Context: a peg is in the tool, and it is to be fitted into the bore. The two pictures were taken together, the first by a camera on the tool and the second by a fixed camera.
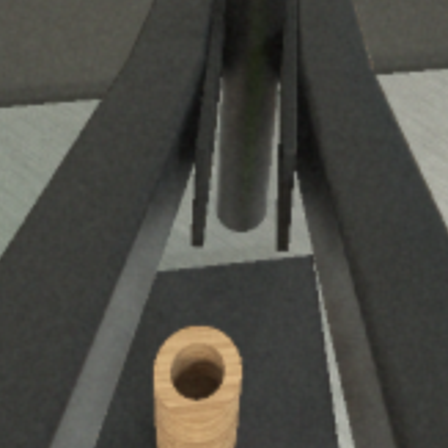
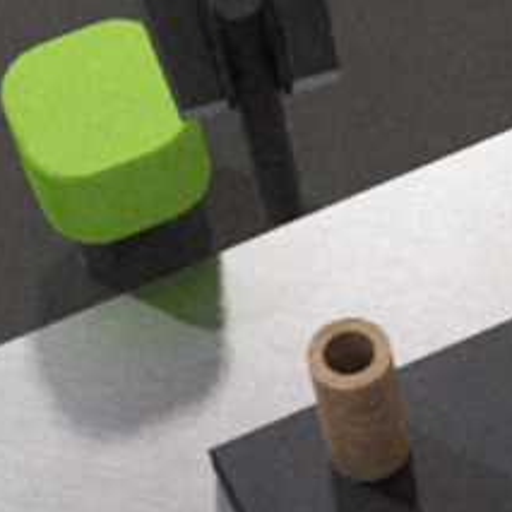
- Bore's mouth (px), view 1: [197, 371]
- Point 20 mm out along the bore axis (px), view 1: [198, 328]
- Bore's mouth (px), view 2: [349, 352]
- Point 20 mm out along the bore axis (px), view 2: [336, 296]
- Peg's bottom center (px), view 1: [241, 207]

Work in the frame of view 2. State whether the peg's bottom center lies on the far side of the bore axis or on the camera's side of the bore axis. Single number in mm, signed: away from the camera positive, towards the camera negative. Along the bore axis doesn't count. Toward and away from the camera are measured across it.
-5

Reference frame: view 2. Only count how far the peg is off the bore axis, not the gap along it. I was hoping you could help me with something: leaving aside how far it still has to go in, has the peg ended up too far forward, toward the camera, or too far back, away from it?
forward
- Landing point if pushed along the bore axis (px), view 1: [232, 349]
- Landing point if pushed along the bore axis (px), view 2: [323, 379]

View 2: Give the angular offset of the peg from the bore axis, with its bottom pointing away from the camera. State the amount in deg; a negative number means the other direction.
3
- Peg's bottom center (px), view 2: [283, 204]
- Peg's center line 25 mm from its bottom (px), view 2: [265, 127]
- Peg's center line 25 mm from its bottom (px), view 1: [247, 121]
